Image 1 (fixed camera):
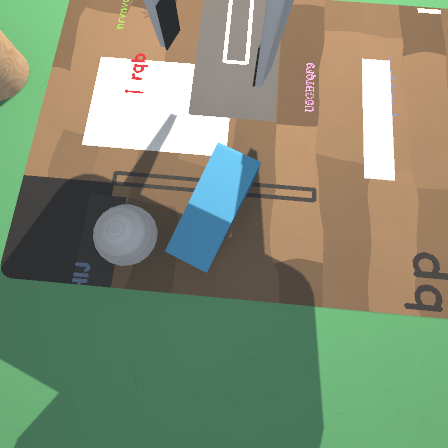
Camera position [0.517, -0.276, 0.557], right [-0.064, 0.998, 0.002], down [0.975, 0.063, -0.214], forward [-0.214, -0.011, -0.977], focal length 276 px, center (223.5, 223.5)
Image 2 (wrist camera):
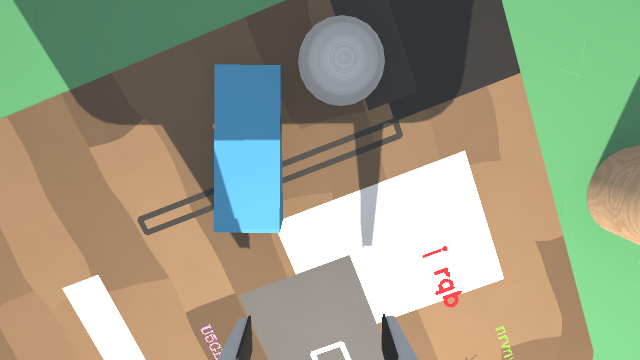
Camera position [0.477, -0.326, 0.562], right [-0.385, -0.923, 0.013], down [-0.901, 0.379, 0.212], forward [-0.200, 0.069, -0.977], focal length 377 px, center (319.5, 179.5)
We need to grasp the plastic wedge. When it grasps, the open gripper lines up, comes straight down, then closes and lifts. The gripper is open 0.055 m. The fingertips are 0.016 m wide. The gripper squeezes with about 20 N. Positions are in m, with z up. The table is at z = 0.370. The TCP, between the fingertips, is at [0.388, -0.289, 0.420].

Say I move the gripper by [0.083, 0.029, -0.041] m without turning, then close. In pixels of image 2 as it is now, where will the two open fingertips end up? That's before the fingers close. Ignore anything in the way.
[140, 164] and [253, 163]

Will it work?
No.

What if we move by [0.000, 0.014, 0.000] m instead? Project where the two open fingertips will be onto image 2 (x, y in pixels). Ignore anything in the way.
[221, 344] and [350, 342]

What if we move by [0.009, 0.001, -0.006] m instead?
[242, 308] and [369, 306]

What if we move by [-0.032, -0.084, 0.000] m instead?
[463, 325] and [592, 324]
